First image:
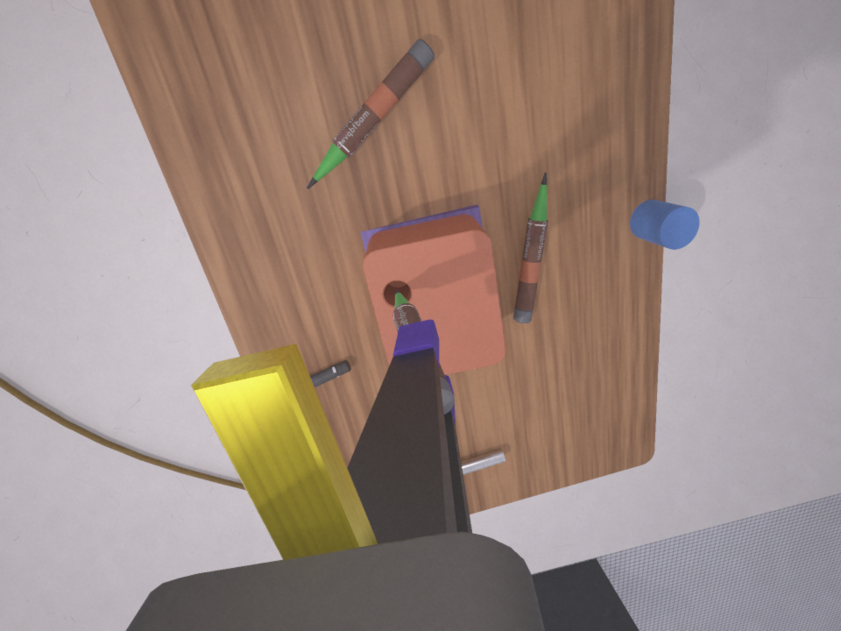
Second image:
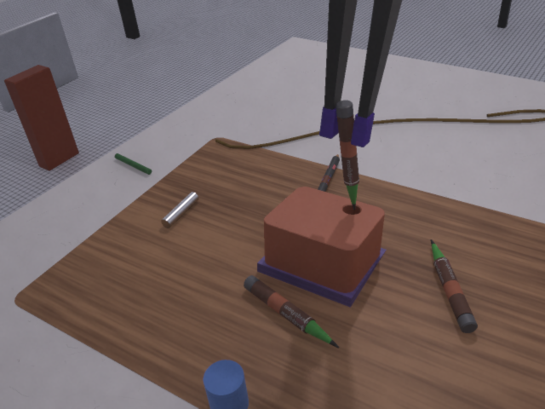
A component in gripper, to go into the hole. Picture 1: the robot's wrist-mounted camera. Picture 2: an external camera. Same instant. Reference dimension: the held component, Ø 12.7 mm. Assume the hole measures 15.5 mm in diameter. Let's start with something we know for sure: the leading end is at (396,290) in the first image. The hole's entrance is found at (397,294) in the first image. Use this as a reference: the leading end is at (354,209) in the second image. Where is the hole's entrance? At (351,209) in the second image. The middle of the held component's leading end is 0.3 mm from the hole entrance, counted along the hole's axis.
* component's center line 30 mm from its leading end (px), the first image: (405,315)
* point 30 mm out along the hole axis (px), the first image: (397,316)
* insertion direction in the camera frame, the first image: [-0.05, -0.41, 0.91]
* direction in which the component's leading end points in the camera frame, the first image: [-0.20, -0.47, 0.86]
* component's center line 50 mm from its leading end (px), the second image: (349,159)
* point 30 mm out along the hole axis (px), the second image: (354,178)
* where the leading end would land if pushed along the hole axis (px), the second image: (354,209)
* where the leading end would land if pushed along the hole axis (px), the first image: (396,290)
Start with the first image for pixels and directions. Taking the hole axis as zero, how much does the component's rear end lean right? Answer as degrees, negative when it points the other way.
+9
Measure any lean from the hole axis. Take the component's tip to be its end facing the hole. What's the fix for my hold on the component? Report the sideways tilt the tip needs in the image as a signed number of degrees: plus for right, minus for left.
9°
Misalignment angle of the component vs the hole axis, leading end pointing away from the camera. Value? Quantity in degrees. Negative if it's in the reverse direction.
-4
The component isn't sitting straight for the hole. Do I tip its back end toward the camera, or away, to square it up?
Toward
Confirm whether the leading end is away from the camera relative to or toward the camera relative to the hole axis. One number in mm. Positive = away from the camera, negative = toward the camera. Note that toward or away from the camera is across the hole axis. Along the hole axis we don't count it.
-2
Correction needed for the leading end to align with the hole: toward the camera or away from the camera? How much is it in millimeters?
away, 2 mm
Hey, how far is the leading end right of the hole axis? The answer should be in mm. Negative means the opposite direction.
-1
